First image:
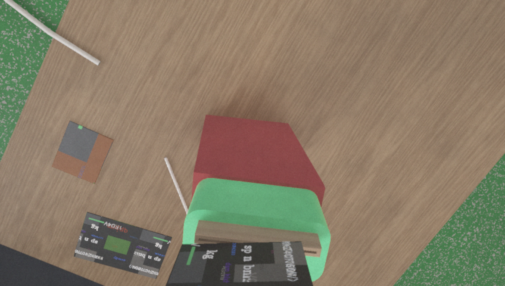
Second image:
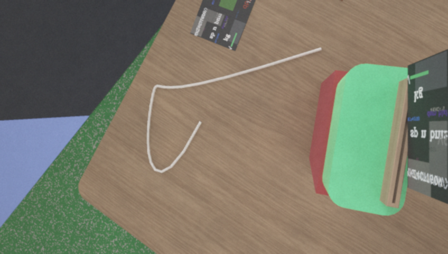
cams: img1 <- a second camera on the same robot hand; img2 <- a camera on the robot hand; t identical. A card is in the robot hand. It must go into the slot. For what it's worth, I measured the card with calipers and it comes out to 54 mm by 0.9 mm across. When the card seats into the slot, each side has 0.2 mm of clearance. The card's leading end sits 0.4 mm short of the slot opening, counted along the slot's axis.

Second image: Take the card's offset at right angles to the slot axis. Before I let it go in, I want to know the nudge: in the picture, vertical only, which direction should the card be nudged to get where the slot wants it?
Down

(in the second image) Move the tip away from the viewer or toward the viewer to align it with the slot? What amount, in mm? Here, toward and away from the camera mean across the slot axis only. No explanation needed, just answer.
toward, 1.5 mm

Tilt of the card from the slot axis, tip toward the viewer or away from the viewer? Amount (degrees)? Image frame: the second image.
toward, 6.3°

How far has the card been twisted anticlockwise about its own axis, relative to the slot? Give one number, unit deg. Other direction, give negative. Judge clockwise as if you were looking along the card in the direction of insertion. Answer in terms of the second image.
8.7

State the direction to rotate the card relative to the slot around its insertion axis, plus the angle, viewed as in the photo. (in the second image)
clockwise, 8.7°
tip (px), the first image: (241, 243)
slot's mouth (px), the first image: (258, 246)
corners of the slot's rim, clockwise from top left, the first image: (200, 238), (314, 251), (314, 253), (200, 240)
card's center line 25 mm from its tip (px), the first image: (239, 274)
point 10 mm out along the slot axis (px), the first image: (258, 259)
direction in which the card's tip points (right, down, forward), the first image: [0.00, -0.21, 0.98]
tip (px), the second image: (408, 126)
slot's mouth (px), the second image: (403, 143)
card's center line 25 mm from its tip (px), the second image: (440, 126)
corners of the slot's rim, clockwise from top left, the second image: (411, 84), (414, 85), (395, 201), (392, 200)
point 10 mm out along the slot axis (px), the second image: (411, 144)
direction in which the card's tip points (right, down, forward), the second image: [0.10, 0.00, 0.99]
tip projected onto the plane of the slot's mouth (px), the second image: (408, 126)
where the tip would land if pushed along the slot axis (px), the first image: (241, 242)
